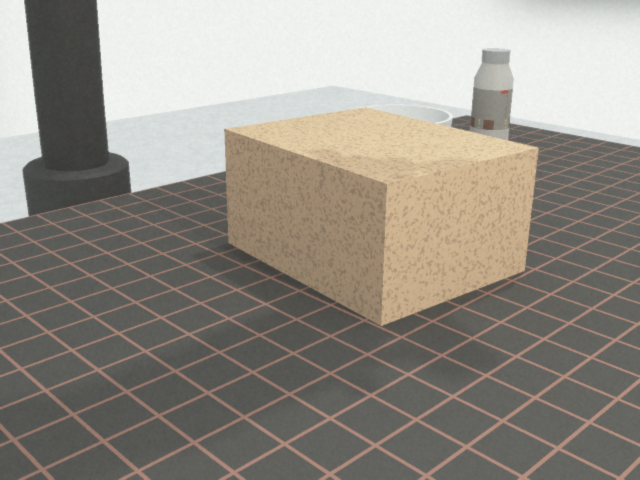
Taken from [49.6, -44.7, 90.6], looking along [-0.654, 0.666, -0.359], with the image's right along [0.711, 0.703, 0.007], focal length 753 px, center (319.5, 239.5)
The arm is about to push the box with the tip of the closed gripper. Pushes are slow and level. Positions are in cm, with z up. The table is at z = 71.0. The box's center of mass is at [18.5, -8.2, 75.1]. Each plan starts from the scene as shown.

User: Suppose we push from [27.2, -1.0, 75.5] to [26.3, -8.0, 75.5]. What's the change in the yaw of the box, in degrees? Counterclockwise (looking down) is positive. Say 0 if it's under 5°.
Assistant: -28

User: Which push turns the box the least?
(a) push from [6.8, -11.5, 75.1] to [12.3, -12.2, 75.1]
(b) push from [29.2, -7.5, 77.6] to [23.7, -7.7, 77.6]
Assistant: (b)
